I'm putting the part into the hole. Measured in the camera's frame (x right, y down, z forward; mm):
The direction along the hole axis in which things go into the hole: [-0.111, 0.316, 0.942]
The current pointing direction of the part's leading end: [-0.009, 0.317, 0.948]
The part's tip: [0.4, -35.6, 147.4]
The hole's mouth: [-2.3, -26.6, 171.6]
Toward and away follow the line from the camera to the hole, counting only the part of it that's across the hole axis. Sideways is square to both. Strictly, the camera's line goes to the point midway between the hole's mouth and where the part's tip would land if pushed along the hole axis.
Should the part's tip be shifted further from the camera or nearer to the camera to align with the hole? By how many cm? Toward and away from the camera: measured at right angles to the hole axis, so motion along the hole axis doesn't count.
Nearer, 0.08 cm

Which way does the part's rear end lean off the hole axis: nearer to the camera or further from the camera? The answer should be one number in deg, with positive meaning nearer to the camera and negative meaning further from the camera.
1.1

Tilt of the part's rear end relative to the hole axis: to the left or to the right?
Left
